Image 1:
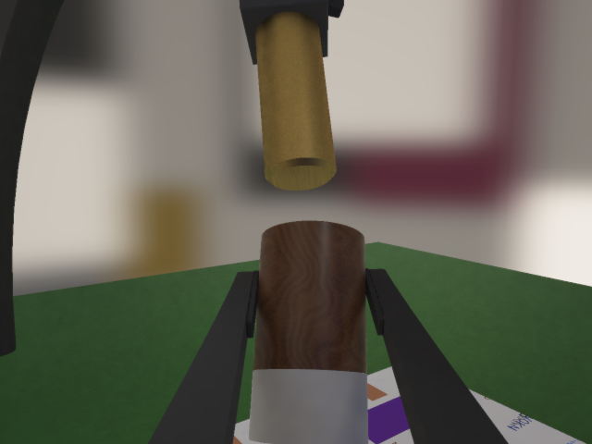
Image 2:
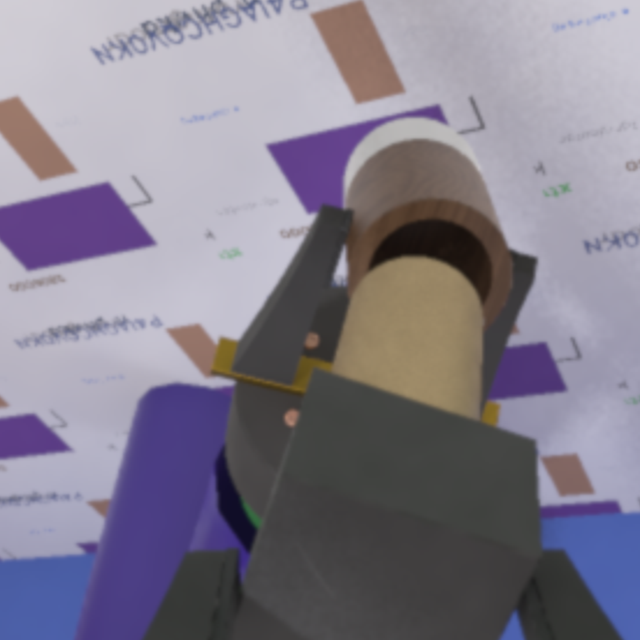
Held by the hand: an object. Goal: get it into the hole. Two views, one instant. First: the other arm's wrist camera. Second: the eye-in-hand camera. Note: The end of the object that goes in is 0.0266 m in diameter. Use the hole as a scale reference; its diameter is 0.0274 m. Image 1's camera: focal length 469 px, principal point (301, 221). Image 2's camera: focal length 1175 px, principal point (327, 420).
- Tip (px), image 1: (301, 178)
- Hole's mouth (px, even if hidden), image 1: (312, 238)
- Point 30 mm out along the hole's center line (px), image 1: (314, 162)
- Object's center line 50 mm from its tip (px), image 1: (290, 65)
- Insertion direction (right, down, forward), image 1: [-0.03, 0.93, -0.35]
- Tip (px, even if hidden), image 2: (415, 315)
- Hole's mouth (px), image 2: (429, 278)
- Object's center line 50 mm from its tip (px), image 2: (396, 443)
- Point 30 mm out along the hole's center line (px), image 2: (440, 337)
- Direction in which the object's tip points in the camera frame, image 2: [0.13, -0.49, 0.86]
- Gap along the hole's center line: 0.0233 m
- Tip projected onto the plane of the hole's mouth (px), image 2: (409, 271)
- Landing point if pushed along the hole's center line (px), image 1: (299, 238)
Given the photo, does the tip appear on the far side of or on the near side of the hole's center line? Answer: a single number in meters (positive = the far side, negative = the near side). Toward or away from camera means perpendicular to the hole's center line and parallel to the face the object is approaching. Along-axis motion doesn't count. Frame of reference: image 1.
+0.0004
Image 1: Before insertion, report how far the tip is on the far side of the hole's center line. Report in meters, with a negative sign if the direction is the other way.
+0.0004
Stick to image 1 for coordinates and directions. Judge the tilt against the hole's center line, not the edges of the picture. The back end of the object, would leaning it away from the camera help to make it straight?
Yes
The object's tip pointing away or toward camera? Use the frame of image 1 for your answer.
away
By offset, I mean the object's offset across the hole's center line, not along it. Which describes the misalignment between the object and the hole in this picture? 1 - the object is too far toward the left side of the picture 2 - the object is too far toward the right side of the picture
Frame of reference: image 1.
1
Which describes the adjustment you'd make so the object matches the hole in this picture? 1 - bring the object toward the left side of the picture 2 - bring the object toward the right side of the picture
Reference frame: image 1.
2
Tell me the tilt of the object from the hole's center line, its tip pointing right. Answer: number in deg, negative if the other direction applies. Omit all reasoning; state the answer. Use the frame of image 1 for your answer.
+7
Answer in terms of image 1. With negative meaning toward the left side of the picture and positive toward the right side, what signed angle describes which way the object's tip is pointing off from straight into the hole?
+7°
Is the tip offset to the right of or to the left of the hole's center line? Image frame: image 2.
Left
